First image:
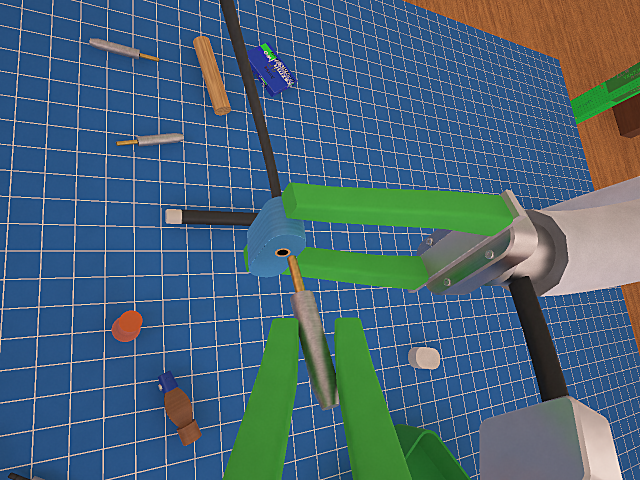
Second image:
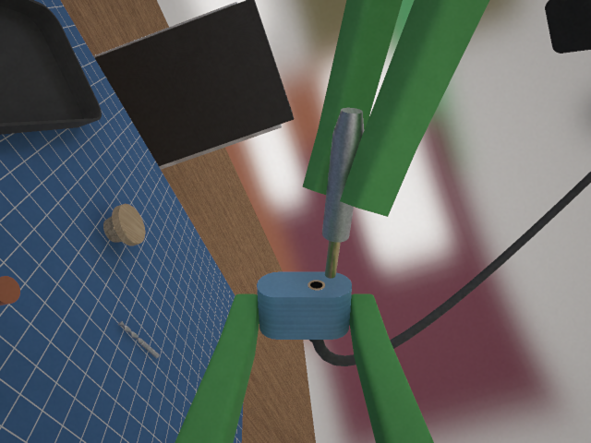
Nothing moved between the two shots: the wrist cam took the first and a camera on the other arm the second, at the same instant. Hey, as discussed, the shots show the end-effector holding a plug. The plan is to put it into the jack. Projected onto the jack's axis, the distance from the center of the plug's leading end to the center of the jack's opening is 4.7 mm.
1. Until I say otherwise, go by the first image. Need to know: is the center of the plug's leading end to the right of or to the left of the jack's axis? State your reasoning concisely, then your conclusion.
Tip at (291, 256), jack at (282, 252)
Gap along the axis ≈ 4.7 mm
Pushed straight in, it lands at (290, 247)
Its miss has a component of 8.1 px to the right
Scale that way ≈ 2.44 px/mm
Offset = 8.1 / 2.44 = 3.3 mm
Answer: right
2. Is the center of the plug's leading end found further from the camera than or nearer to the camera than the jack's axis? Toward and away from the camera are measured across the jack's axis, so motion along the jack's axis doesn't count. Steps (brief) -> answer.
The first image: tip at (291, 256), jack at (282, 252)
The second image: tip at (330, 276), jack at (316, 285)
Let g be the gap along the axis, d the offset away from the first image's camera, and s the offset to the right in the first image
s ≈ 3.3 mm
In the first image it looks 2.1 mm out along the axis: 0.85 g + 0.53 d - 0.01 s = 2.1
In the second image it looks 4.9 mm across the axis (right is positive): -0.86 d + 0.51 s = 4.9
Solving: g = 4.8 mm, d = -3.7 mm
Answer: nearer
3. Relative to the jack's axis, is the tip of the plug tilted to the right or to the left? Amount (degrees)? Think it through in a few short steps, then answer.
Tip at (291, 256)
50 mm back along its center line: (323, 379)
If it were straight, that would be at (304, 383)
The difference has a component of 19.3 px to the right
At about 2.98 px/mm, that's 19.3 / 2.98 = 6.5 mm
Its tail end leans asin(6.5 / 50) = 7° that way, so its tip points to the left
Answer: left, 7°
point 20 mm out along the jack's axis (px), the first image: (286, 296)
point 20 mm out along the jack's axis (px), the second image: (317, 236)
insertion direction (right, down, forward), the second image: [0.00, 0.90, 0.43]
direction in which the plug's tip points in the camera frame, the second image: [-0.06, 0.84, 0.53]
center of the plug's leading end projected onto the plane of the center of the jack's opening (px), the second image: (329, 286)
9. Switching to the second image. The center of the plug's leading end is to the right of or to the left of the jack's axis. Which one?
right
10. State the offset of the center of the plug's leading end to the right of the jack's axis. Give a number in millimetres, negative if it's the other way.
4.9
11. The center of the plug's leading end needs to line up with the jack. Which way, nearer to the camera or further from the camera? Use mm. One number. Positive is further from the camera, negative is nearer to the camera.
0.9
